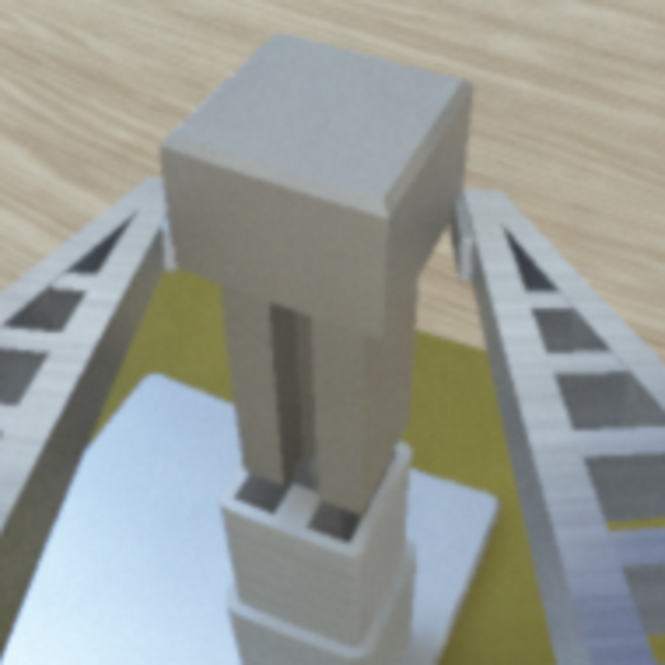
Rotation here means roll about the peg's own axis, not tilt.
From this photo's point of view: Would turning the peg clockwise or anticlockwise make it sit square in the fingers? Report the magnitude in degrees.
22.4 degrees anticlockwise

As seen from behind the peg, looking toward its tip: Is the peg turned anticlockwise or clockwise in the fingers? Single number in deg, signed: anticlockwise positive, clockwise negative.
-22.4
